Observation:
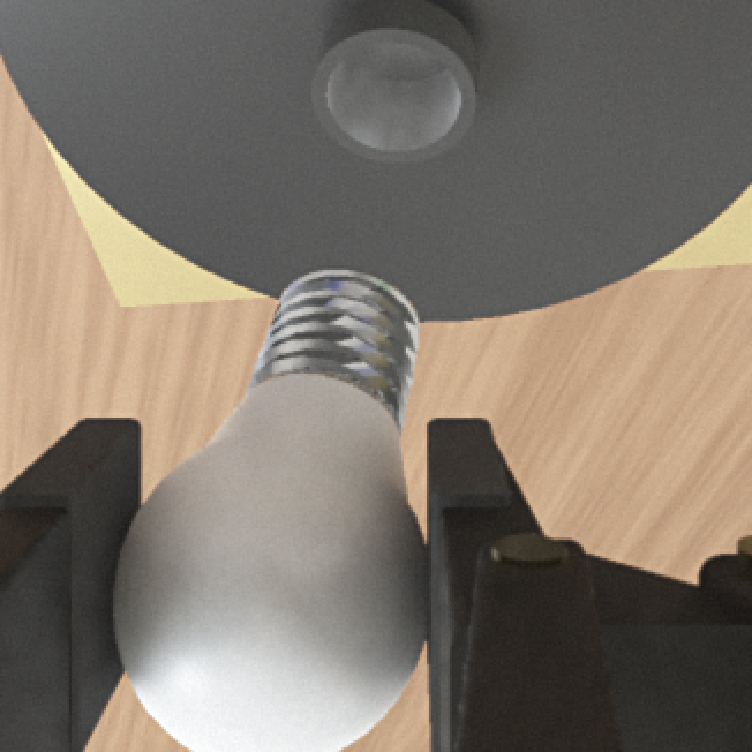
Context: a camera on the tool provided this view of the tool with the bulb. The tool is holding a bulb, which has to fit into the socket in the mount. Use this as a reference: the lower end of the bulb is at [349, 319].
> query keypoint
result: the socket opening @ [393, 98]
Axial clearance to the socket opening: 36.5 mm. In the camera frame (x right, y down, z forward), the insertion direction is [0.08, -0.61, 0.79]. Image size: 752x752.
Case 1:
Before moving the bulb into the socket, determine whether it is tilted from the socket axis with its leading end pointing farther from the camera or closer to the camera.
farther

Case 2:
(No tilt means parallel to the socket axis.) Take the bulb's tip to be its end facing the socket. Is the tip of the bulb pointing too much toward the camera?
No

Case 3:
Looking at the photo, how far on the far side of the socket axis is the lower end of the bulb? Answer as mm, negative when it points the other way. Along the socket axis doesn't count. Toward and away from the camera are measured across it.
4.8

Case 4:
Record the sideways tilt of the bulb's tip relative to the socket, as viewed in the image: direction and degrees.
Right, 4.6°

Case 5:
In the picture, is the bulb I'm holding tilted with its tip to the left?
No

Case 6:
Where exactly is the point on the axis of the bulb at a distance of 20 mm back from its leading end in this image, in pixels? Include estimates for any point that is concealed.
[311, 457]

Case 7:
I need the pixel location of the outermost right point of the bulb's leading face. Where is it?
[415, 332]

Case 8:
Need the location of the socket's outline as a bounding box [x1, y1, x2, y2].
[327, 42, 460, 151]

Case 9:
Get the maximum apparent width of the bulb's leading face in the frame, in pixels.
135

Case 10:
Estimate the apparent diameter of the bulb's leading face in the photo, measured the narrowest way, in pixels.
98

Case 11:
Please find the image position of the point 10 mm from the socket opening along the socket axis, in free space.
[386, 144]

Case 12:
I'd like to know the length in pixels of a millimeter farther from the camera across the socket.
5.9

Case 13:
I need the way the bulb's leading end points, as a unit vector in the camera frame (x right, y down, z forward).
[0.15, -0.55, 0.82]

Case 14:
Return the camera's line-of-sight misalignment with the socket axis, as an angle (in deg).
36.3

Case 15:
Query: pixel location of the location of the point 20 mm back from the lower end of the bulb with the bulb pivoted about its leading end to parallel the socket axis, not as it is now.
[326, 466]
